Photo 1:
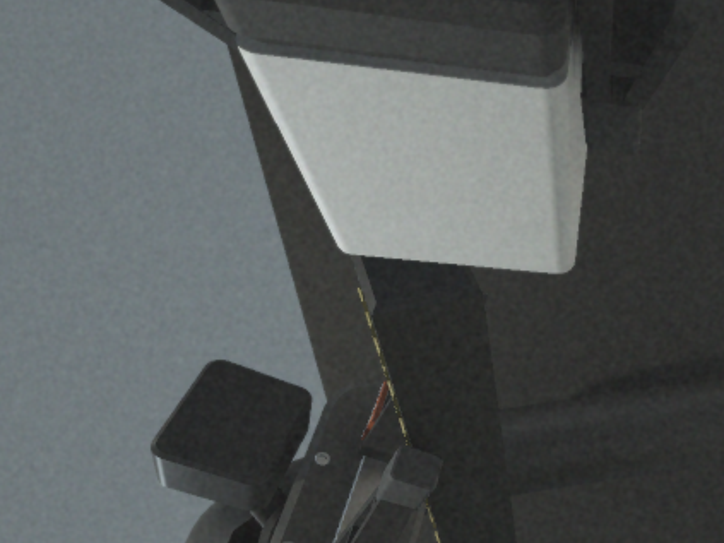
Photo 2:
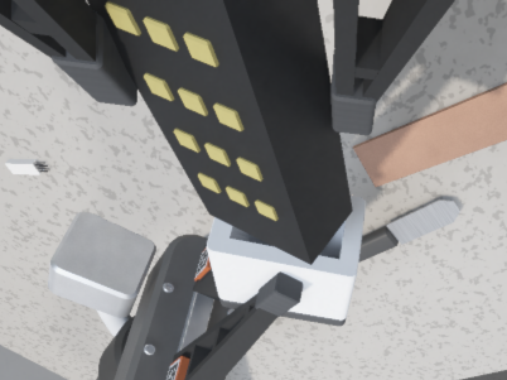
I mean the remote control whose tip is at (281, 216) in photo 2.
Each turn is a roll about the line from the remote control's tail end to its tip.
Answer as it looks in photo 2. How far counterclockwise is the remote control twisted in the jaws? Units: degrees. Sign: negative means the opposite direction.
-29
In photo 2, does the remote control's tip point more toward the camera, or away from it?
Away
